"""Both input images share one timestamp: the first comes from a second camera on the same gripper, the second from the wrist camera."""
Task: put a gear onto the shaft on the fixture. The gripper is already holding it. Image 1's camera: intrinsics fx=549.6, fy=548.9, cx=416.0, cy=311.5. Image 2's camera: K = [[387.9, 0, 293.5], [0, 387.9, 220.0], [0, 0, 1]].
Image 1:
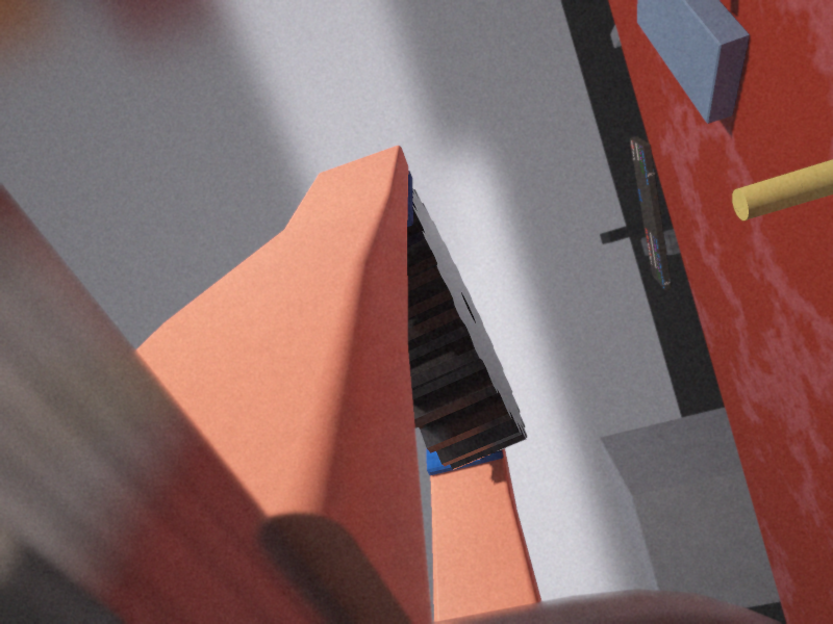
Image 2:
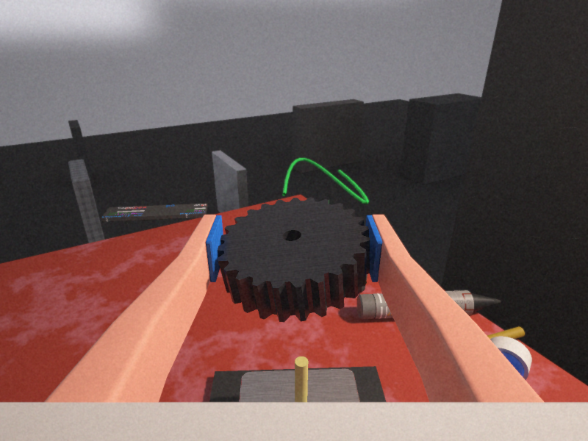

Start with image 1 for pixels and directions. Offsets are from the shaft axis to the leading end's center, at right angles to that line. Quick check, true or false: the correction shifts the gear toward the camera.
False

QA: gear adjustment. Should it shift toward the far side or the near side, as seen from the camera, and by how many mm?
Far side, 1.4 mm

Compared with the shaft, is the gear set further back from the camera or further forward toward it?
Further forward

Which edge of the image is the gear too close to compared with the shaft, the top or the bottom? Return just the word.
bottom

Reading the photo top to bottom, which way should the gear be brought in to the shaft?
Toward the top

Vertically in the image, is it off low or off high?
Low

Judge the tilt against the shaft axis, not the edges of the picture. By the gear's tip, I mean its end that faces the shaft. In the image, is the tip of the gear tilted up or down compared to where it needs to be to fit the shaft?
up

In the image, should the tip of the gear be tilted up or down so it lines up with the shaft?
down

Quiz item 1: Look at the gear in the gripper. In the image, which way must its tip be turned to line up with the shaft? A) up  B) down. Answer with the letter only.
B
